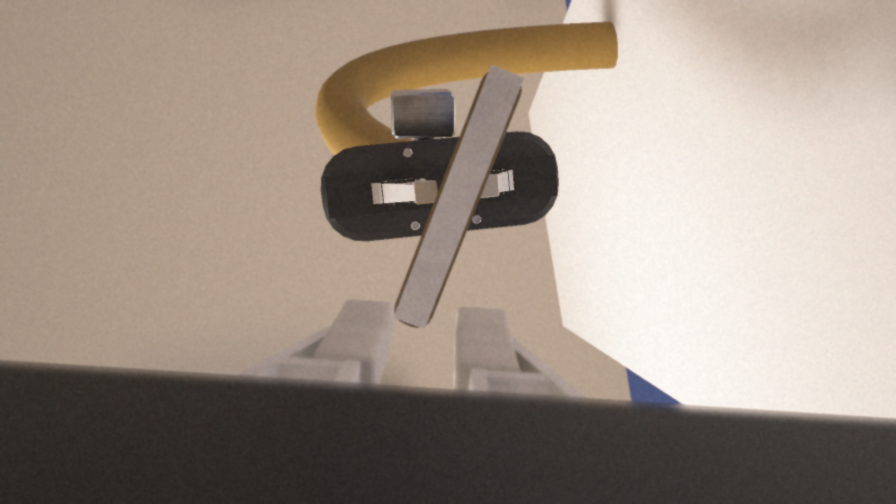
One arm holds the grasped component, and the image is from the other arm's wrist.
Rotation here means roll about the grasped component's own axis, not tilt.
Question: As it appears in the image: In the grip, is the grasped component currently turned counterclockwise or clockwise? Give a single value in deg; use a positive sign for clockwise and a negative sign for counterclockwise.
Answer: +27
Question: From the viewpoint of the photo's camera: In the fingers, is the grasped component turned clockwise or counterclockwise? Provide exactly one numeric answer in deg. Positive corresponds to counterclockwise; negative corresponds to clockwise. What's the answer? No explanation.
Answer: -27
